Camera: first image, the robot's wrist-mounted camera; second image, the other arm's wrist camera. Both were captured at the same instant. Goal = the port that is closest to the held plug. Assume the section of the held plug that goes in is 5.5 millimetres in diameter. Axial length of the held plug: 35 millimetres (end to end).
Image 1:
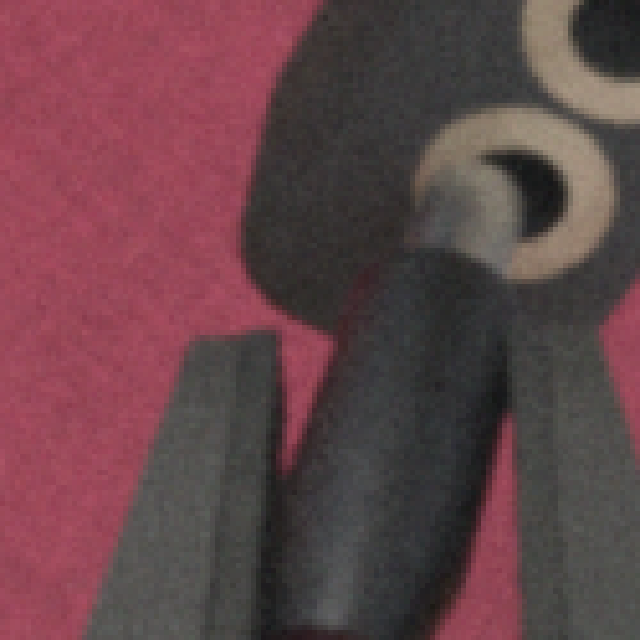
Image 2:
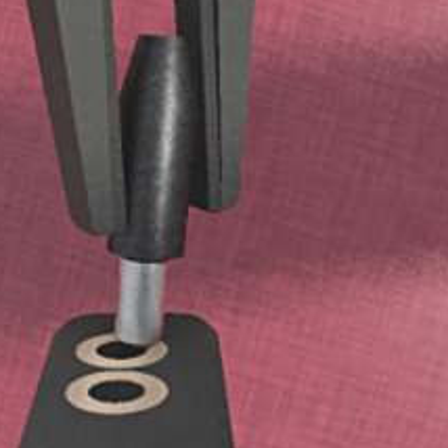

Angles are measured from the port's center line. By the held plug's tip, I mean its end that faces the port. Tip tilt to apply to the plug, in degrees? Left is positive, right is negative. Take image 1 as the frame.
+7°

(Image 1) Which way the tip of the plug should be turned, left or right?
It should be turned to the left.

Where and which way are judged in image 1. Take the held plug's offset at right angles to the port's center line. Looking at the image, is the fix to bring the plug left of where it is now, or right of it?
The fix is to bring it right.

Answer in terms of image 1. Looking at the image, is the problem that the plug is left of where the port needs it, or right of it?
It's left of it.
